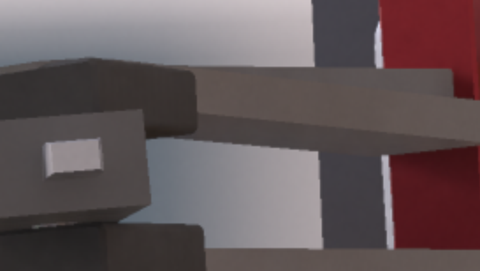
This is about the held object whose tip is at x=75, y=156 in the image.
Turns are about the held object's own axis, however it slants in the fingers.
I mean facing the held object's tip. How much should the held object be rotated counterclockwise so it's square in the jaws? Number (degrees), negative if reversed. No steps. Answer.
-3
